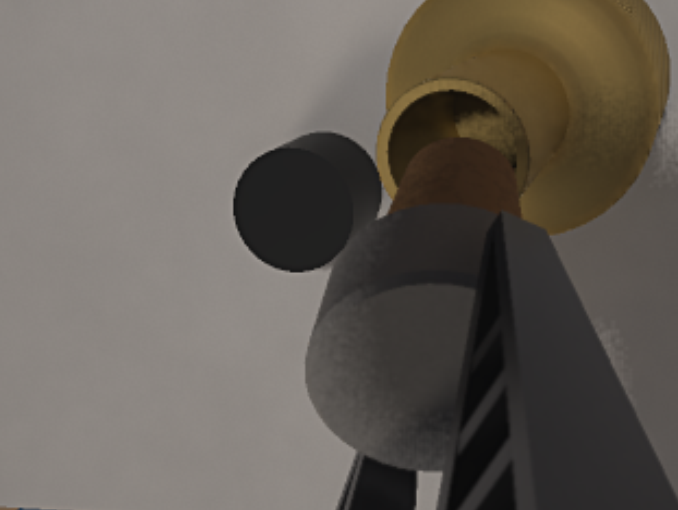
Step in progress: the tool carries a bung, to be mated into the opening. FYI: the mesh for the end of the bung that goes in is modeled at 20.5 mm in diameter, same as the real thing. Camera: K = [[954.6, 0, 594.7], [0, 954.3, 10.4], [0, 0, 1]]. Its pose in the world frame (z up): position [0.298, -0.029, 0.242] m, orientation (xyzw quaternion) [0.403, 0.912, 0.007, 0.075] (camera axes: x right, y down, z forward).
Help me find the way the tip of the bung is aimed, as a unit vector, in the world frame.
[-0.11, -0.35, -0.93]

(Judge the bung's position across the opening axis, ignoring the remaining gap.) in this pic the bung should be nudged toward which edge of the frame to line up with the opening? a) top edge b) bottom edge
a

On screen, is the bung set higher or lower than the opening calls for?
lower

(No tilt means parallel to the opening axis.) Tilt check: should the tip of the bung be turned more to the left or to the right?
right

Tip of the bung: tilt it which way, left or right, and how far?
10.6° to the right

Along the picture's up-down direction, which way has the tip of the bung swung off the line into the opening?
Upward

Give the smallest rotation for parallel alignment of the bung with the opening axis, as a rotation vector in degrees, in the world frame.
[20, -6, 0]

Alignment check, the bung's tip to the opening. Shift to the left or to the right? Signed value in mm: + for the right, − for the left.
-4.2

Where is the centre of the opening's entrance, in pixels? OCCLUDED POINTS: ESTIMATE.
(451, 155)

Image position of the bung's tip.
(460, 186)

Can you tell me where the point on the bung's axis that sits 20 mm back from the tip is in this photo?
(449, 271)

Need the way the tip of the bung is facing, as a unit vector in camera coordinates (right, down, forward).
[-0.06, -0.38, 0.92]

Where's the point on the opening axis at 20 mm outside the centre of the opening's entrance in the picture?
(411, 188)

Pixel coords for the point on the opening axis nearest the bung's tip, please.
(432, 170)

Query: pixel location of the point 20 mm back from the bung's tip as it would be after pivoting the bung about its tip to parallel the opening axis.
(417, 226)

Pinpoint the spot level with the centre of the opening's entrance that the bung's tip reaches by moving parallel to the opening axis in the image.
(477, 170)
